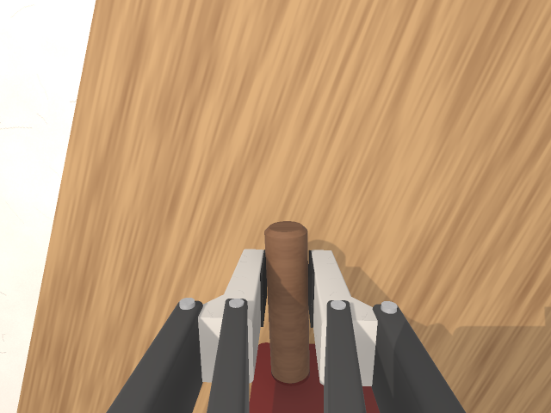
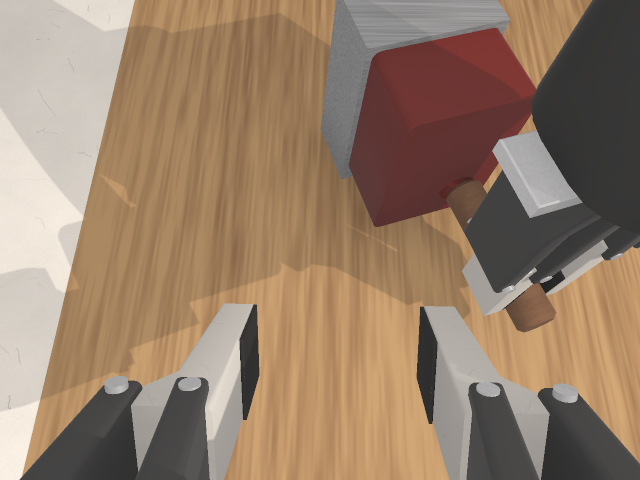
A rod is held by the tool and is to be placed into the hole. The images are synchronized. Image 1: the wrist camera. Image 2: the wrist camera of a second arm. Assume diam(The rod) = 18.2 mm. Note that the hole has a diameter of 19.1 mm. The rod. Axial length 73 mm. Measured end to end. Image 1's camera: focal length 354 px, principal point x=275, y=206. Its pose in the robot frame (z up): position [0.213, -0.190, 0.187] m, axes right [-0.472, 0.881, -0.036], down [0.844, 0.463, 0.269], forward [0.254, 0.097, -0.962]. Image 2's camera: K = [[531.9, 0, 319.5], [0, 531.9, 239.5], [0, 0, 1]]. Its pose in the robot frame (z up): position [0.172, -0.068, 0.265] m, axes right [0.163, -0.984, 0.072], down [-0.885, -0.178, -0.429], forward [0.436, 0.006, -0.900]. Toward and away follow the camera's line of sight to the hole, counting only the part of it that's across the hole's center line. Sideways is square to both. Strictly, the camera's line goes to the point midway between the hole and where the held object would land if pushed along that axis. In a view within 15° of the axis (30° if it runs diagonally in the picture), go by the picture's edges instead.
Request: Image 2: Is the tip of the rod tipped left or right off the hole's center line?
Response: left
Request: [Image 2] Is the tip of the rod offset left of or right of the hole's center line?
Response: right
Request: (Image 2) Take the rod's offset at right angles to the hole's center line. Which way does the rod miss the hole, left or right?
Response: right
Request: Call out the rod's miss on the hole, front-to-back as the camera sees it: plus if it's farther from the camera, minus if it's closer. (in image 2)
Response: -4 mm
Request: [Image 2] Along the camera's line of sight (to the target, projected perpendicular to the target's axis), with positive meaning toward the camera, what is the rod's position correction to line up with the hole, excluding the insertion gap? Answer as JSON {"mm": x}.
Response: {"mm": -4}
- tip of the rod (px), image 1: x=290, y=372
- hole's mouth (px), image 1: x=290, y=371
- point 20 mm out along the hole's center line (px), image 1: x=291, y=336
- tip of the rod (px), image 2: x=461, y=188
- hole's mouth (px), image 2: x=456, y=187
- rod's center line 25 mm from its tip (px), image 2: x=486, y=231
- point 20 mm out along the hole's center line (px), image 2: x=473, y=222
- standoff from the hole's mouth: 3 mm
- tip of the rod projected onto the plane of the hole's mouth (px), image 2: x=459, y=183
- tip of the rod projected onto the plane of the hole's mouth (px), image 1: x=290, y=377
